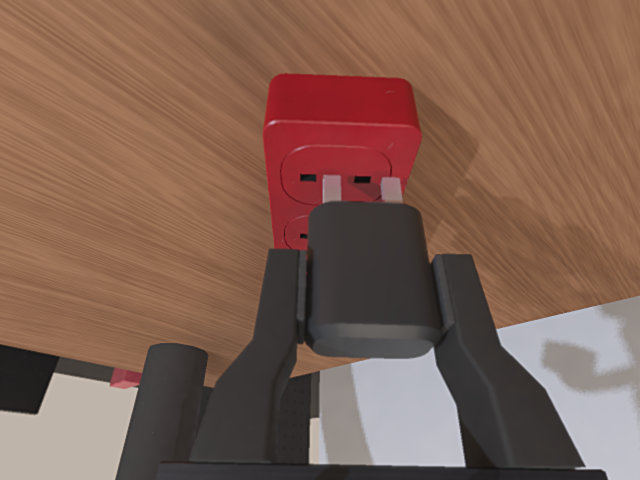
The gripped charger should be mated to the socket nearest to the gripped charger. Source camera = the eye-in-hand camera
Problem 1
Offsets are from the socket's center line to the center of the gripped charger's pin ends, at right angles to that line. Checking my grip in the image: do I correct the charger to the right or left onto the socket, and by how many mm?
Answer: Left, 10 mm
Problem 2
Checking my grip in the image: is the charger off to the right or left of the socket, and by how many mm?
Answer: Right, 10 mm
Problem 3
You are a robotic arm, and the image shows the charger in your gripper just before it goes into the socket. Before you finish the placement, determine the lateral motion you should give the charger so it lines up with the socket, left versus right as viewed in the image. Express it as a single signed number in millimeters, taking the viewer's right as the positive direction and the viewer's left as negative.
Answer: -10 mm
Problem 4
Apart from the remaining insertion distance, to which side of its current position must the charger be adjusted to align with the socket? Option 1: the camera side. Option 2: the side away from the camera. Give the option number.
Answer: 2
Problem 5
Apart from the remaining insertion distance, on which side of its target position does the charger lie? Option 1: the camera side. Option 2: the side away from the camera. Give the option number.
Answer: 1
